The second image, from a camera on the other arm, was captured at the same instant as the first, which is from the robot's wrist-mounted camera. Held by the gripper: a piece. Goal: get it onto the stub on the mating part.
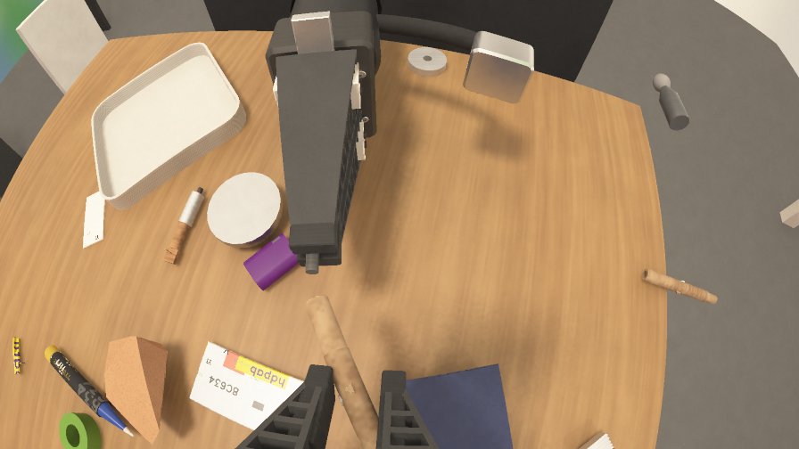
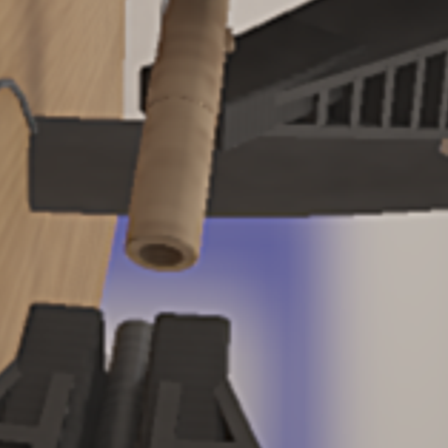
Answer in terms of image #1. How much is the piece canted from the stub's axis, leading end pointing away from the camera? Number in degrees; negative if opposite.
6
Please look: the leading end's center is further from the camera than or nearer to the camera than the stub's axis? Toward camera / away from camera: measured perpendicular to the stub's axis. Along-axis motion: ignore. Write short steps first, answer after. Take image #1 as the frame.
Image #1: leading end at (316, 300), stub at (312, 272)
Image #2: leading end at (160, 255), stub at (137, 334)
Let g be the gap along the axis, d the offset away from image #1's camera, and s the offset to the right in image #1
s ≈ 1.9 mm
In image #1 it looks 11.1 mm out along the axis: 0.94 g + 0.35 d = 11.1
In image #2 it looks 1.3 mm across the axis (right is positive): -0.95 d - 0.32 s = 1.3
Solving: g = 12.6 mm, d = -2.0 mm
Answer: nearer
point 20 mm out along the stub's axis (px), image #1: (311, 320)
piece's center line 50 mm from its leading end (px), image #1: (365, 422)
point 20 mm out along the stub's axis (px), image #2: (153, 233)
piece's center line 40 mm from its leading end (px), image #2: (194, 24)
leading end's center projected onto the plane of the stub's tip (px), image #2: (151, 322)
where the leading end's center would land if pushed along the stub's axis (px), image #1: (316, 270)
